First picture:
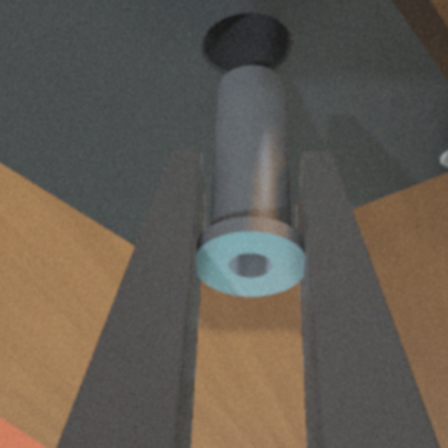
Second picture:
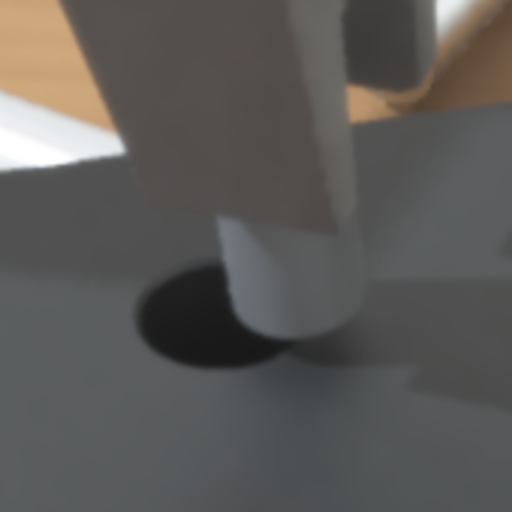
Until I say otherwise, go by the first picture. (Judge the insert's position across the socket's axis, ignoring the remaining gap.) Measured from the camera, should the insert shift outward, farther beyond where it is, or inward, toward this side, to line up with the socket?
Inward
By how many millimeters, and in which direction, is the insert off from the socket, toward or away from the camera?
5.9 mm away from the camera
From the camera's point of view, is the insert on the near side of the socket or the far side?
The far side.
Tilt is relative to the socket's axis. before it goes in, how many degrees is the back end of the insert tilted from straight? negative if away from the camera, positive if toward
+5°
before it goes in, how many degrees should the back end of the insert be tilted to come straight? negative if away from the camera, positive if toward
-5°
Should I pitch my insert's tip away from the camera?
No.
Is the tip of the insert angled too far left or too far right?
Too far right
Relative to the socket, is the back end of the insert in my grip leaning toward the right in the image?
No
